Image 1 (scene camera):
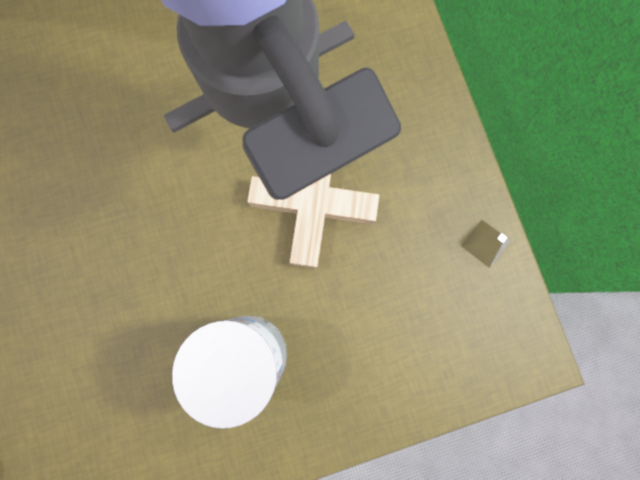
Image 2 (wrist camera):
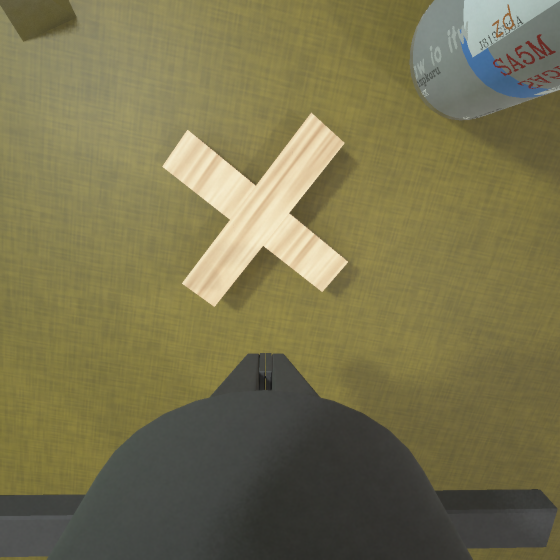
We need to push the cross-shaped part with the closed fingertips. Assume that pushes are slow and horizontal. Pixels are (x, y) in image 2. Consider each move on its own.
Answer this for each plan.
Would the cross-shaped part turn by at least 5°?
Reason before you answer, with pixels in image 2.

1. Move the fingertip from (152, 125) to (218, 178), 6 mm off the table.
Center of mass: (259, 215)
Looking along the push, its line passes 1 mm left of the center of mass.
That leaves almost no lever to turn it.
Answer: No

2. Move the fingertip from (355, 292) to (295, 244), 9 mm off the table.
Center of mass: (259, 215)
The line of the push goes through the center of mass.
That leaves almost no lever to turn it.
Answer: No

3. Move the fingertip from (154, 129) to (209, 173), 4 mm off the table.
Center of mass: (259, 215)
The line of the push goes through the center of mass.
That leaves almost no lever to turn it.
Answer: No
